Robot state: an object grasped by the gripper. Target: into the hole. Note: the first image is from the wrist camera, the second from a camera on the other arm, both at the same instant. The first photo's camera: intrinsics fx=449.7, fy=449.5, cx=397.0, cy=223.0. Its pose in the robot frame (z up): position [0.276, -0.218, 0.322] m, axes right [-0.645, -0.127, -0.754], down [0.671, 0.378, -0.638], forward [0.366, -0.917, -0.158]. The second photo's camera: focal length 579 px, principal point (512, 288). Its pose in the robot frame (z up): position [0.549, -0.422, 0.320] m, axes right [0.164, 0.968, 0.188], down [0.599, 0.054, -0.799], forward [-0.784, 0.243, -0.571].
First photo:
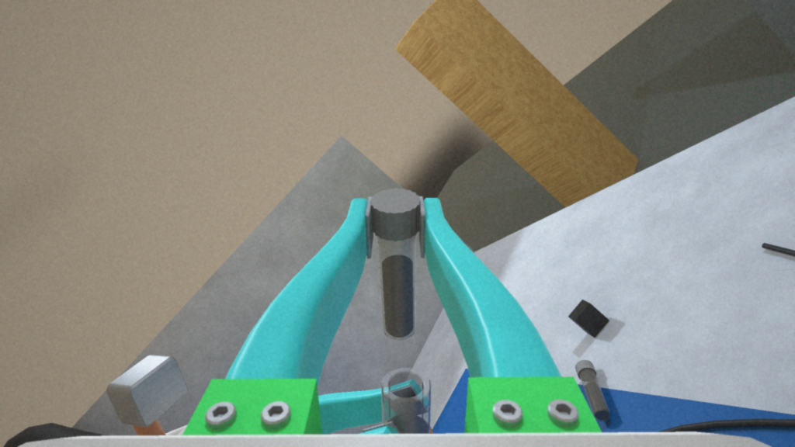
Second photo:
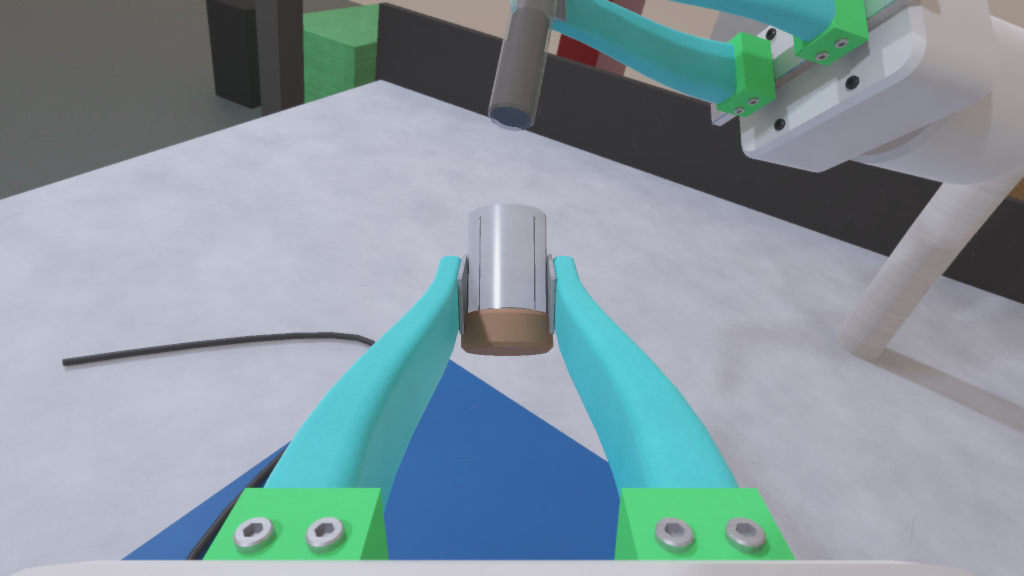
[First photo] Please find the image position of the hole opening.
(406, 384)

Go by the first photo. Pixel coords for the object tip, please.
(399, 329)

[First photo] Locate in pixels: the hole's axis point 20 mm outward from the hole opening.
(405, 348)

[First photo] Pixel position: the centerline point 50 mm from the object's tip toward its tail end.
(396, 235)

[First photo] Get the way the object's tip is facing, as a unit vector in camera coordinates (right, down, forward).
[0.03, 0.84, 0.54]

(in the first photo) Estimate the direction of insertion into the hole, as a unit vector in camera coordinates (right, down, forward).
[0.01, 0.93, 0.38]

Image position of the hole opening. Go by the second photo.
(507, 216)

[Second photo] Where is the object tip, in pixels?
(510, 119)

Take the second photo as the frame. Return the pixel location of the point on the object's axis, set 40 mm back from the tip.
(532, 11)

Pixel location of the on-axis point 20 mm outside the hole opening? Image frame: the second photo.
(507, 154)

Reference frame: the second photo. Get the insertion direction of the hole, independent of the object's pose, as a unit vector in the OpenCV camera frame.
[0.00, 0.98, -0.21]

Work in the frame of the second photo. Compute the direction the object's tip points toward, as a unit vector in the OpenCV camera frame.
[-0.18, 0.95, -0.26]

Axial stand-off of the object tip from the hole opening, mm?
30.4 mm

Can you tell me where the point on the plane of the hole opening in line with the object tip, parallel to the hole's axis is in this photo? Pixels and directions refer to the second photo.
(510, 213)

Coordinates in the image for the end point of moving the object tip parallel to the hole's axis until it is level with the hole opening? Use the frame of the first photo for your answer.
(400, 384)

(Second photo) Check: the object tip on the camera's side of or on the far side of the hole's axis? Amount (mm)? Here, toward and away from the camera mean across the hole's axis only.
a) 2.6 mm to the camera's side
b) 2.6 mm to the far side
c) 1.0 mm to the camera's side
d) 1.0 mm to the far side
a

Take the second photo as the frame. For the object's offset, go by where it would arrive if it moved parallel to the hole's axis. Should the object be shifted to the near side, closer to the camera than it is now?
No

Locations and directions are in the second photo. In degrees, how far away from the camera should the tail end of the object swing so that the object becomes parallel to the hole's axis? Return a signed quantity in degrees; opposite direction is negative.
-3.0

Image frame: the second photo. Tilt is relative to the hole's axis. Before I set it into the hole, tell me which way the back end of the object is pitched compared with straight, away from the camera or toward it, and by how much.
Away from the camera by 3.0°

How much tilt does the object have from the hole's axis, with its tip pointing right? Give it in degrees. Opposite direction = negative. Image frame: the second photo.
-10.1

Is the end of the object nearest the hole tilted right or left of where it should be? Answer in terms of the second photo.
left

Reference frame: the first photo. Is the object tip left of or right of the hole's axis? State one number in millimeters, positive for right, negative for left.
-2.8

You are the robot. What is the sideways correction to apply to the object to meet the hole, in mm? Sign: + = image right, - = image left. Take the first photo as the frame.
+2.8 mm
